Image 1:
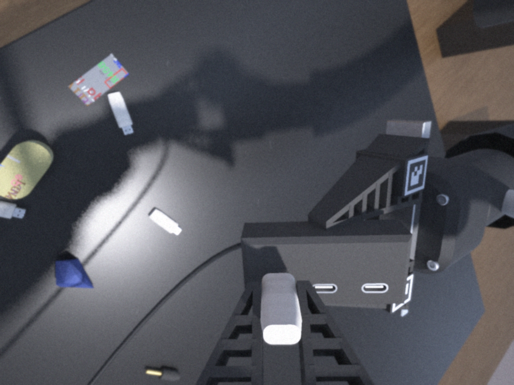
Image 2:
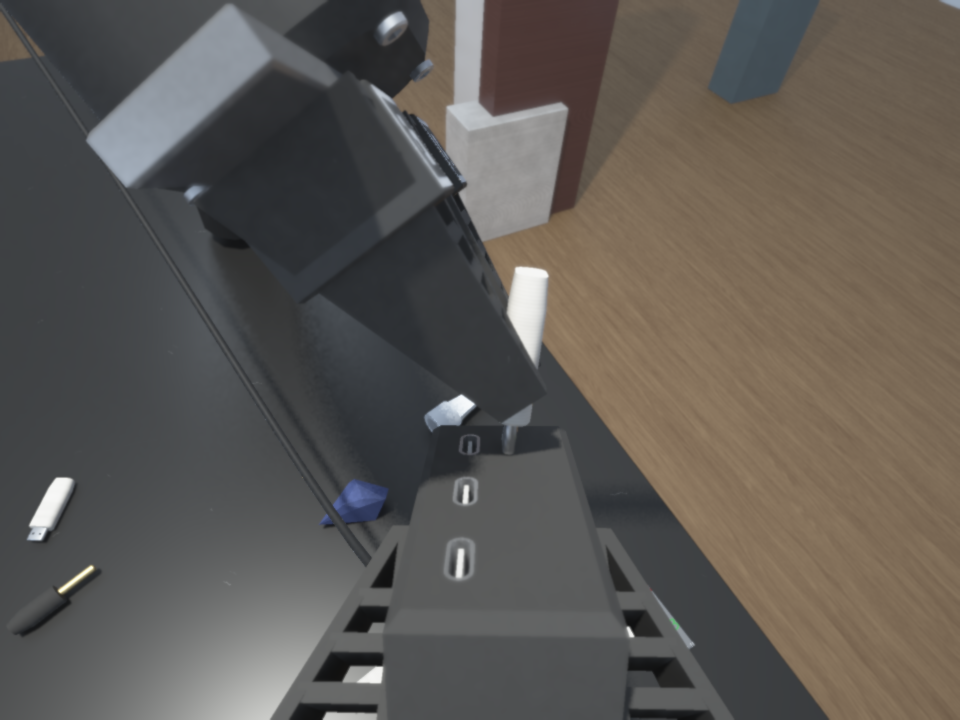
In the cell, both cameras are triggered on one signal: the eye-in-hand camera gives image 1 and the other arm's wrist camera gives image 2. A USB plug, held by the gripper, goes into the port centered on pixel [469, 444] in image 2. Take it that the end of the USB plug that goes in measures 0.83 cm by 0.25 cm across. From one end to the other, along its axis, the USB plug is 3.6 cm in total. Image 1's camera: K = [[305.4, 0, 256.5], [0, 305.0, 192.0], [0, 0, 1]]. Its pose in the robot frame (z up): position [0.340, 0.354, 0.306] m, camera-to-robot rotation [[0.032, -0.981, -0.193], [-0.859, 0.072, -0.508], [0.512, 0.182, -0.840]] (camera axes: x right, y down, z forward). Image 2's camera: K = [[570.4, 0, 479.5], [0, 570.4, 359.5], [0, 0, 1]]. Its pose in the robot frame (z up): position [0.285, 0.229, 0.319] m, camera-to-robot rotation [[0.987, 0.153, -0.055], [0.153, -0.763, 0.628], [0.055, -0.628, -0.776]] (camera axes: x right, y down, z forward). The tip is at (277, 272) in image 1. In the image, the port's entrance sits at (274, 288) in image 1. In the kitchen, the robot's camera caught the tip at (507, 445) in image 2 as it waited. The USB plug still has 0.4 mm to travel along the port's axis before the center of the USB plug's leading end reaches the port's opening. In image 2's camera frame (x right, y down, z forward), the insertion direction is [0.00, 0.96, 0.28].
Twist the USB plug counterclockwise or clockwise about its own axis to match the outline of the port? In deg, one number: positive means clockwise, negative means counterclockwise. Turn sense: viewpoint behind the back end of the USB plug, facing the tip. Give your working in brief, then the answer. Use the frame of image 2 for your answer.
Across its tip, its midline runs from (501, 445) to (513, 446)
Matched to the port, that would run from (501, 445) to (513, 446)
So it's rolled about 0°
So: 0
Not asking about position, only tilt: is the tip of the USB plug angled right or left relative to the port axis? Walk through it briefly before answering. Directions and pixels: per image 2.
Tip at (507, 445)
30 mm back along its center line: (527, 303)
If it were straight, that would be at (510, 301)
The difference has a component of 17.0 px right
At about 5.29 px/mm, that's 17.0 / 5.29 = 3.2 mm
Its back end leans asin(3.2 / 30) = 6° that way, so its tip points left
So: Left
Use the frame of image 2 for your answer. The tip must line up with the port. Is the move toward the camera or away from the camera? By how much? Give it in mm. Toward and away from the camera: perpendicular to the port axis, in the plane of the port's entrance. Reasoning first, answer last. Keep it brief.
Image 2: tip at (507, 445), port at (469, 444)
Image 1: tip at (277, 272), port at (274, 288)
Let g be the gap along the axis, d the offset away from image 2's camera, and s the offset to the right in image 2
s ≈ 7.8 mm
In image 2 it looks -0.3 mm out along the axis: 0.91 g + 0.42 d - 0.02 s = -0.3
In image 1 it looks 1.1 mm across the axis (right is positive): -1.0 d - 0.04 s = 1.1
Solving: g = 0.5 mm, d = -1.4 mm
So: Away, 1.4 mm
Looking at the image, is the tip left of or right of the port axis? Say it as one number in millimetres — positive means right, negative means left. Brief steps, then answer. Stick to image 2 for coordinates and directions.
Tip at (507, 445), port at (469, 444)
Gap along the axis ≈ 0.4 mm
Pushed straight in, it lands at (507, 447)
Its miss has a component of 37.9 px right
Scale that way ≈ 4.84 px/mm
Offset = 37.9 / 4.84 = 7.8 mm
So: 7.8
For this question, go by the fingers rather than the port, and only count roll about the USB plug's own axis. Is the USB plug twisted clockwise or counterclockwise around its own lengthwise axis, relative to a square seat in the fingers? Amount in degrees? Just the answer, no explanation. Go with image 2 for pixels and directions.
0°
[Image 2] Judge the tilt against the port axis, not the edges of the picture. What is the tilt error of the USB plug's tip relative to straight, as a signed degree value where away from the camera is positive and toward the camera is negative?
+2°
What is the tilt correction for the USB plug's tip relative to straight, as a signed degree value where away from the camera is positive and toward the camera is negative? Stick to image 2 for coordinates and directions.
-2°
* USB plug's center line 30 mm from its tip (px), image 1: (281, 320)
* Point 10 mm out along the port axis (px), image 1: (274, 305)
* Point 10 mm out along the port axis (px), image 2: (469, 399)
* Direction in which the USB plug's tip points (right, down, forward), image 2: [-0.11, 0.94, 0.31]
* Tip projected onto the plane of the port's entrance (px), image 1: (277, 271)
